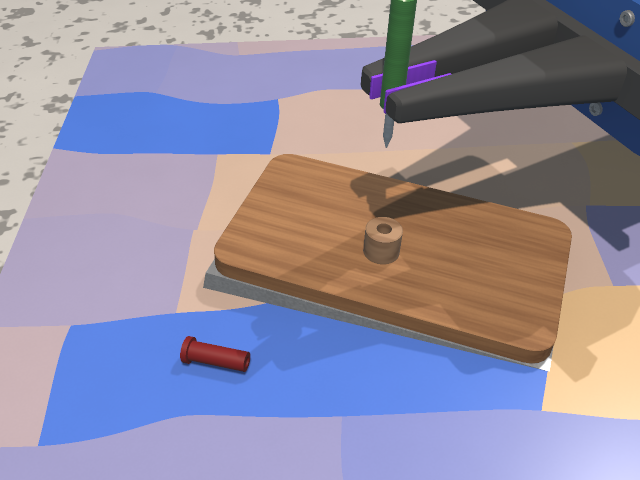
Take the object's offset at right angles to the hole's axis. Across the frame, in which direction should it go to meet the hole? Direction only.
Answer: right

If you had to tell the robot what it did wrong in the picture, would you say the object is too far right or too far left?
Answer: I'd say it's too far left.

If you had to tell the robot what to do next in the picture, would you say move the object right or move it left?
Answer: I'd say move it right.

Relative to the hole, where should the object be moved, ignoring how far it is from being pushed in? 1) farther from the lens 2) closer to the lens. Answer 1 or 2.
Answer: 2

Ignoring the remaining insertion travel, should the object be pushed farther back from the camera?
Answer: No.

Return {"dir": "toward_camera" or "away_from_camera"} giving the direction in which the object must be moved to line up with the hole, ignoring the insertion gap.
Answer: {"dir": "toward_camera"}
